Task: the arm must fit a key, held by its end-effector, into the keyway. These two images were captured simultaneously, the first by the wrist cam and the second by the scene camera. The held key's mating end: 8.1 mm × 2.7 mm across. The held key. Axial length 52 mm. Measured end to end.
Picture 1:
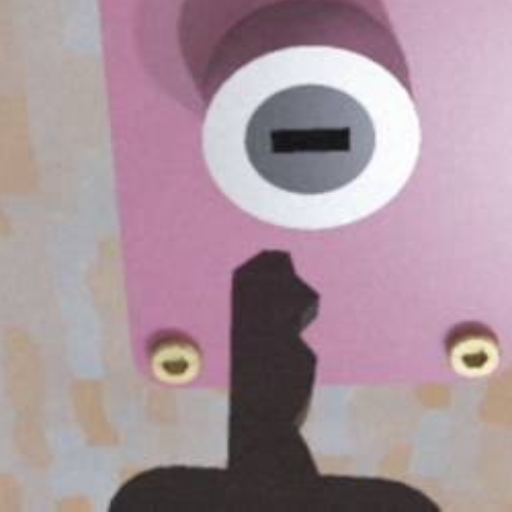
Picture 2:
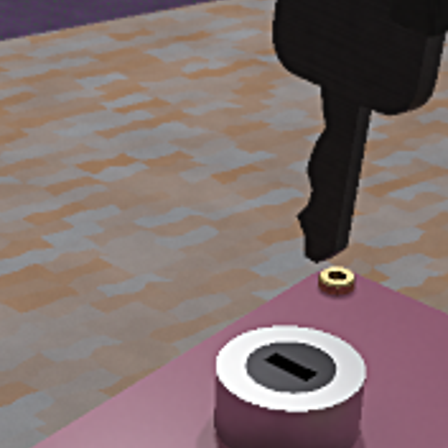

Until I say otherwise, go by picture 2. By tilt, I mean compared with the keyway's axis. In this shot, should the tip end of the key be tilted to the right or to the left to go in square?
It should be tilted to the right.

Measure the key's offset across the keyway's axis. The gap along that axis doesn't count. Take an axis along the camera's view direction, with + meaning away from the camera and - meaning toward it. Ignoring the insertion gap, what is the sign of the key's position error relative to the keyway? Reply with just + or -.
-

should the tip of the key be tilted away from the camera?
yes

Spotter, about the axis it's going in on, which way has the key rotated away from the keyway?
Clockwise

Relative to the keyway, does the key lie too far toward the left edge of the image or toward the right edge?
It lies too far toward the right edge.

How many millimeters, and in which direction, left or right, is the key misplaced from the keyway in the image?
2.7 mm, right

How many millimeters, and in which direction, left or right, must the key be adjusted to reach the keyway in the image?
2.7 mm, left
